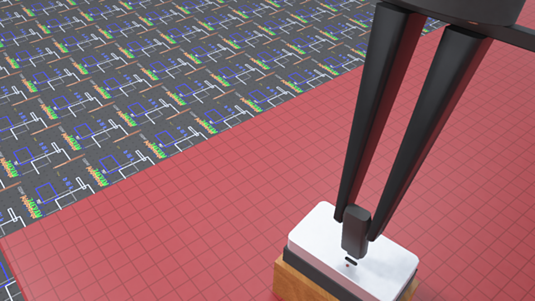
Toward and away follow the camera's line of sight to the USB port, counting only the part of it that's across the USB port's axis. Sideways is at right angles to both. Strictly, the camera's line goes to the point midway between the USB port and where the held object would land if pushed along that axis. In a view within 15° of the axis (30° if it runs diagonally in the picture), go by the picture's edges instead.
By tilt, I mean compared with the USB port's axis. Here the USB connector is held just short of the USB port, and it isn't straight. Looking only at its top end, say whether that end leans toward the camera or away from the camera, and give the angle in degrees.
Toward the camera, 4.1°

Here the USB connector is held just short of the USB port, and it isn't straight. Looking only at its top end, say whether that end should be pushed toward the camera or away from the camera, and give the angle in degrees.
Away from the camera, 4.1°

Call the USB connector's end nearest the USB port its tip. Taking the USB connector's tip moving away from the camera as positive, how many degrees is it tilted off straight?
4.1°

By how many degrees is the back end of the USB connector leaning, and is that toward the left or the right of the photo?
4.7°, toward the left.

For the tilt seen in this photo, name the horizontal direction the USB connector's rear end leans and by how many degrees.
Left, 4.7°

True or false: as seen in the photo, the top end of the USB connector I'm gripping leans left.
True
